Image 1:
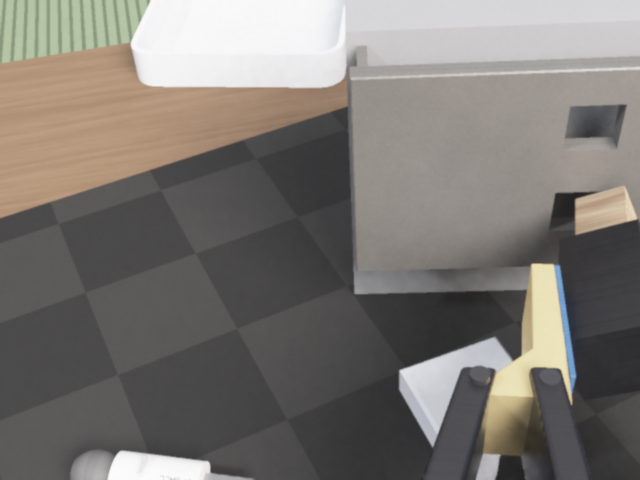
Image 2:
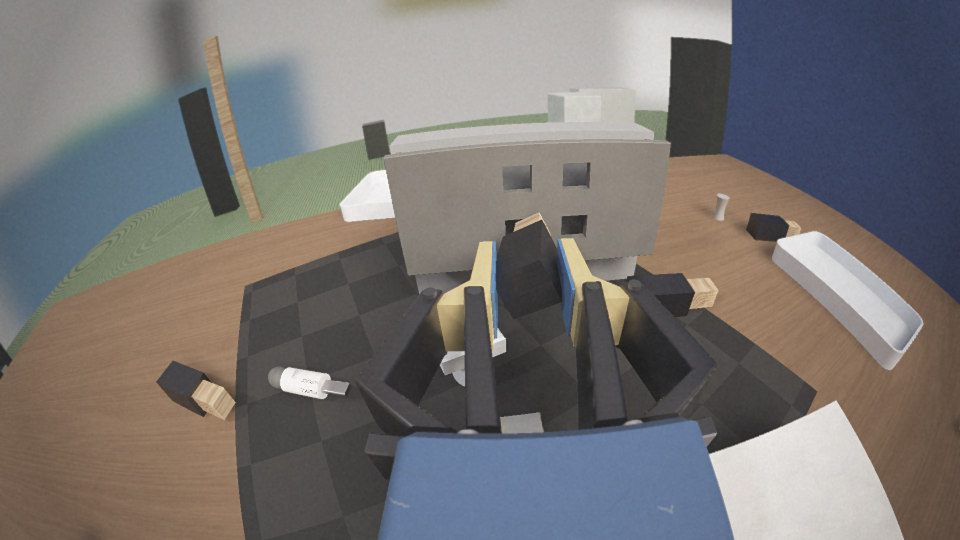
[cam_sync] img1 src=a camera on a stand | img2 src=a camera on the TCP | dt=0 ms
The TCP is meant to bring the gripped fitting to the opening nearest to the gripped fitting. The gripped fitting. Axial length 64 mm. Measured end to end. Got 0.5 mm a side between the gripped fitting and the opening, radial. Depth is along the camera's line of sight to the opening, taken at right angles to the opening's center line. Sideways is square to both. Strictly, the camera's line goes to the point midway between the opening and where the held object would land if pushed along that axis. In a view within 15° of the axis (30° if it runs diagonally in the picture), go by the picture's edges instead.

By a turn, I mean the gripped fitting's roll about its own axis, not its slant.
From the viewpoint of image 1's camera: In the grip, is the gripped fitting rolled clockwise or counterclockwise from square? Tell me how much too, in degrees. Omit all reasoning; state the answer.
counterclockwise, 26°
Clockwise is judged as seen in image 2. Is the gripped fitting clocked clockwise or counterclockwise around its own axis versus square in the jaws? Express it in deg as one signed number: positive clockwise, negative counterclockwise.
-26
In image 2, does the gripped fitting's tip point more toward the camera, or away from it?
away
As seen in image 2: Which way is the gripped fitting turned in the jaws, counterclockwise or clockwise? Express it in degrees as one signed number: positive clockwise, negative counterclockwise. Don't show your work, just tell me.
-26
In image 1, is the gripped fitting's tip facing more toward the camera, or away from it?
away
